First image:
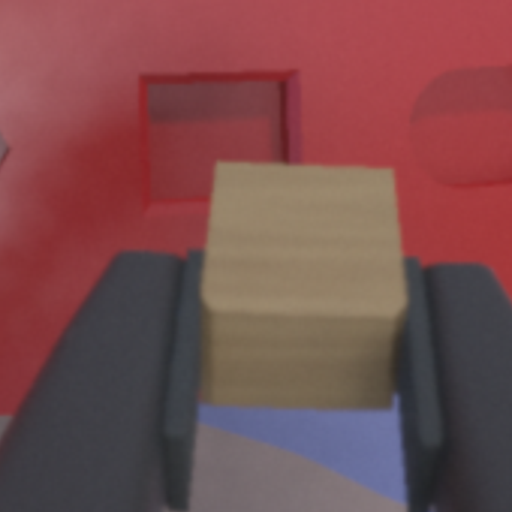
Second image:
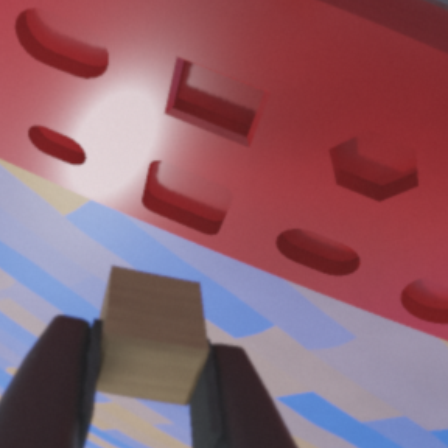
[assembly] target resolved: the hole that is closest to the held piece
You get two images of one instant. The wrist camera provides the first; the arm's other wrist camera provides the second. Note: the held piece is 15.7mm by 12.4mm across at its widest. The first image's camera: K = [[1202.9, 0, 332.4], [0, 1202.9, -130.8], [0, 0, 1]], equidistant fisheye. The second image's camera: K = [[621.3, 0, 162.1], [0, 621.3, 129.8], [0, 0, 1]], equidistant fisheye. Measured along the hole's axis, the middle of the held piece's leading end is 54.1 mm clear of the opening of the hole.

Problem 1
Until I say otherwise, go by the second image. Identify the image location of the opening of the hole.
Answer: (214, 103)
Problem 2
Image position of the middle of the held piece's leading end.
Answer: (148, 299)
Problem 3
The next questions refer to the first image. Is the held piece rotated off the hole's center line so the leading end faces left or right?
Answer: Right
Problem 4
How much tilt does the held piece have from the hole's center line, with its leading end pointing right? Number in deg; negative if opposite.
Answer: 15.1
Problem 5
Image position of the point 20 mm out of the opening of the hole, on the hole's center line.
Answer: (260, 155)
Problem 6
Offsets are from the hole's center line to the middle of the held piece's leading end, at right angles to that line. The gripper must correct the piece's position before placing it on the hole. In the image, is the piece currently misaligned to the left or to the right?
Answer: To the left
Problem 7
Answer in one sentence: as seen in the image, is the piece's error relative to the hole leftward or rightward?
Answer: Its error is leftward.
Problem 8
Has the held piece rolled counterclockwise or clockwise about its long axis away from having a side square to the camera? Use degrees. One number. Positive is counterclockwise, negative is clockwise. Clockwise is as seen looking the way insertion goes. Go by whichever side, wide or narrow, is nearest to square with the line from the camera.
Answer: -2.0
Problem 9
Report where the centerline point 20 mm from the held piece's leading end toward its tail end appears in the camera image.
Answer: (300, 363)
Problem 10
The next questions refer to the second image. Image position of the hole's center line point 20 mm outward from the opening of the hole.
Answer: (185, 163)
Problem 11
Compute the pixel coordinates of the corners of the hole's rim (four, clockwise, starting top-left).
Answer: (181, 63), (263, 94), (245, 141), (170, 111)
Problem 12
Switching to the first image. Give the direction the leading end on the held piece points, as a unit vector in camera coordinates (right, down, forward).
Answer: [-0.02, -0.35, 0.94]
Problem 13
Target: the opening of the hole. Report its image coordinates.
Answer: (222, 142)
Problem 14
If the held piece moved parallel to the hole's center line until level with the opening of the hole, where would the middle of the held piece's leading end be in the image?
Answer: (185, 161)
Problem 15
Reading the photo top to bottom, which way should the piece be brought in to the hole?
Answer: Toward the top
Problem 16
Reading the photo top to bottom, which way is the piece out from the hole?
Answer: Toward the bottom
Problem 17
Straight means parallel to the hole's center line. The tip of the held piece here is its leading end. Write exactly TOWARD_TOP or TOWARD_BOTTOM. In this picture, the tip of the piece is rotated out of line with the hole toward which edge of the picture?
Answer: TOWARD_TOP
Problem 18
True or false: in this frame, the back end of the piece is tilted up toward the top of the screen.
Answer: False
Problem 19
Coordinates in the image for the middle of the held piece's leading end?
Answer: (301, 215)
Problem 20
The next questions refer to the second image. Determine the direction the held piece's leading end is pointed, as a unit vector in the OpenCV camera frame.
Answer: [-0.02, -0.35, 0.94]
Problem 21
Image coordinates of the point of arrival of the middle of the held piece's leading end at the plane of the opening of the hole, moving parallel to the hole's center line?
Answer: (237, 104)
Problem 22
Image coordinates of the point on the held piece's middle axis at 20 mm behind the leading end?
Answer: (147, 375)
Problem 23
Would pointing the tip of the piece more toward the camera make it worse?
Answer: No
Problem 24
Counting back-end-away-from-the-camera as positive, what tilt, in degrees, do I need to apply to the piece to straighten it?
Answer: 30.7 degrees
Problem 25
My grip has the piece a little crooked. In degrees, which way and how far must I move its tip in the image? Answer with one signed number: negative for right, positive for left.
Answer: -13.4°
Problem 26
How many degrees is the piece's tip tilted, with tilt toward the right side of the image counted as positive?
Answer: -13.4°
